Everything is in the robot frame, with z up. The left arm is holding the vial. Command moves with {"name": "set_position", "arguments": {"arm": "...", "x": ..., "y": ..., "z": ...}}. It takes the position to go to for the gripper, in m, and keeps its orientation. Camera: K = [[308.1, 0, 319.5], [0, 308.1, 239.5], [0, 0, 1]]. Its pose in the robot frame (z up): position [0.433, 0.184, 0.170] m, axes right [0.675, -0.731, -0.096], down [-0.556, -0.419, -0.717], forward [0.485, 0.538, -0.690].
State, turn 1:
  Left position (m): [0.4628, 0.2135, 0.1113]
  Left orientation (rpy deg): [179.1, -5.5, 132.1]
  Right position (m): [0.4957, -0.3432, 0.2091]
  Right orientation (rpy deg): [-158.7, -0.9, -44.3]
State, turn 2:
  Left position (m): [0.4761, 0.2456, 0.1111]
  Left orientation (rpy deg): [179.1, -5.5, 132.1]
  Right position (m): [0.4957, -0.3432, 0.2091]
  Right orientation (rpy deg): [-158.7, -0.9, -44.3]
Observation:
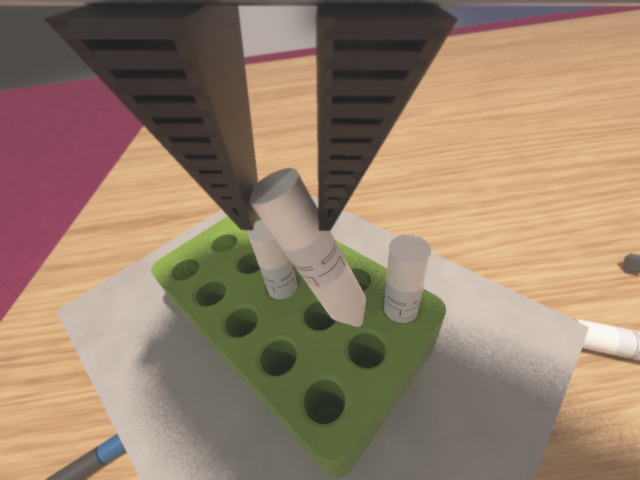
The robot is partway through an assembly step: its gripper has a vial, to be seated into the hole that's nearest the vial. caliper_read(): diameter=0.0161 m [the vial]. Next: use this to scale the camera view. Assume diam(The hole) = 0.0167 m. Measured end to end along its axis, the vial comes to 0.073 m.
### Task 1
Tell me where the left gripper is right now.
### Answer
[0.4761, 0.2456, 0.1111]

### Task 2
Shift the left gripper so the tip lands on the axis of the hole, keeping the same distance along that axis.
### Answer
{"name": "set_position", "arguments": {"arm": "left", "x": 0.4746, "y": 0.2401, "z": 0.1111}}

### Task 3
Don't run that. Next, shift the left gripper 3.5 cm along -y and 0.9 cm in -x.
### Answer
{"name": "set_position", "arguments": {"arm": "left", "x": 0.4671, "y": 0.2106, "z": 0.1111}}
